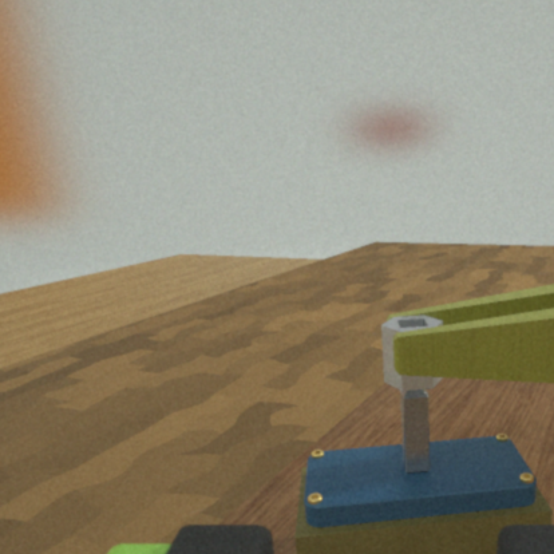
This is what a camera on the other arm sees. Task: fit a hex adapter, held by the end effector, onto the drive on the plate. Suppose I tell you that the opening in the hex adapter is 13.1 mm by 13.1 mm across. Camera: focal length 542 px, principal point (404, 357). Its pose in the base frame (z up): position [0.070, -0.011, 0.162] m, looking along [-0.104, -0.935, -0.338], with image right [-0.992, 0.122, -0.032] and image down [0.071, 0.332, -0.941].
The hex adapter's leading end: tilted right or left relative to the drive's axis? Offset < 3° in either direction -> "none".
none

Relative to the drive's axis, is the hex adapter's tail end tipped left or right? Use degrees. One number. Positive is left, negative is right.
0

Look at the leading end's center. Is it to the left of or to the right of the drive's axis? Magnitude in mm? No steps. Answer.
0.0 mm

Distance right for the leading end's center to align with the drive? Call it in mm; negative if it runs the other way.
0.0

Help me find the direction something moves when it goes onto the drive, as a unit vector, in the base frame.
[0.00, 0.00, -1.00]

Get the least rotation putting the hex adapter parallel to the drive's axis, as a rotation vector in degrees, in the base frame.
[0, 0, 0]

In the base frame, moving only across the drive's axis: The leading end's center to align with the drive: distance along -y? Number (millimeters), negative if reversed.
0.0
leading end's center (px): (413, 380)
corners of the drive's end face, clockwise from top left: (402, 385), (423, 384), (426, 392), (404, 394)
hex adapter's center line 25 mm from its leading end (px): (412, 331)
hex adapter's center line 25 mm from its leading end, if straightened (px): (412, 331)
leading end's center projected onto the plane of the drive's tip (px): (414, 389)
